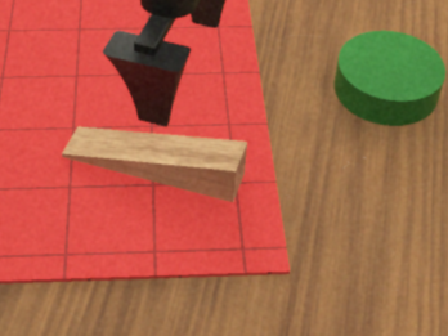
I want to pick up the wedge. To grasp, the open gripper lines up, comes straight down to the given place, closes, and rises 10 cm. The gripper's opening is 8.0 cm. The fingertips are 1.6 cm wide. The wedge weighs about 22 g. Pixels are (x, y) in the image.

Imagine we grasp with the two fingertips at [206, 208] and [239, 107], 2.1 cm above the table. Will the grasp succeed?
Yes
